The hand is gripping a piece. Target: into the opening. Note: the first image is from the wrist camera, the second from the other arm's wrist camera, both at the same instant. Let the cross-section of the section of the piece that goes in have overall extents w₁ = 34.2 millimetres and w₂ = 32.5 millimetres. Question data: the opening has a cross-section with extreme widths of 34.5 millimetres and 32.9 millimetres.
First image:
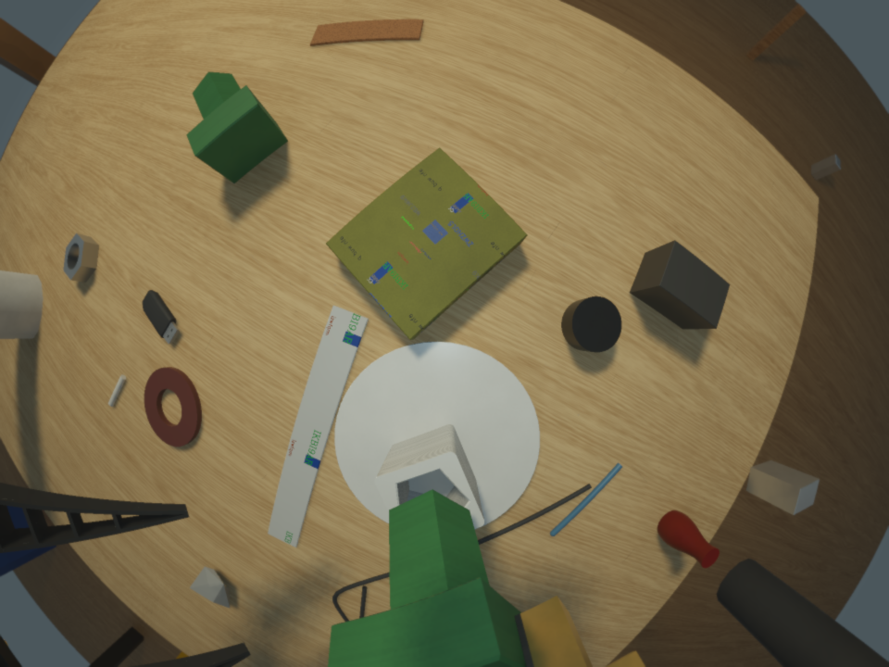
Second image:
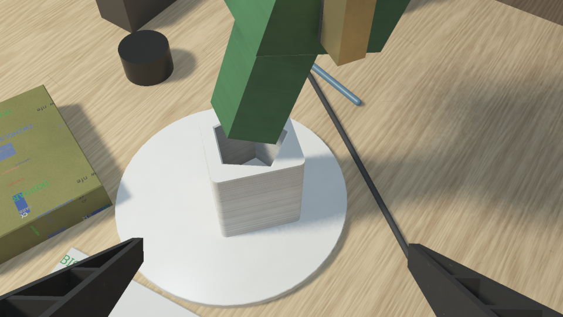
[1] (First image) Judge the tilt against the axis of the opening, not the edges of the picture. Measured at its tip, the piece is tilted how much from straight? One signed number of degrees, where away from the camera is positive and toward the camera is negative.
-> -16°
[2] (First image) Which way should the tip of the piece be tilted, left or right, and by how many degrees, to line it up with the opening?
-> Right, 9 degrees
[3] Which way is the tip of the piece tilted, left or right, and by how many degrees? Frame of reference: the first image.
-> Left, 9 degrees
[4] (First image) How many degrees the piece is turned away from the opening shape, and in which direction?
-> 9° counterclockwise
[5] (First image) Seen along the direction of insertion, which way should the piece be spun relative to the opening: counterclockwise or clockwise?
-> It should be spun clockwise.
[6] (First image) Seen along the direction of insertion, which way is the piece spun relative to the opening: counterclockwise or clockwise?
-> It's spun counterclockwise.
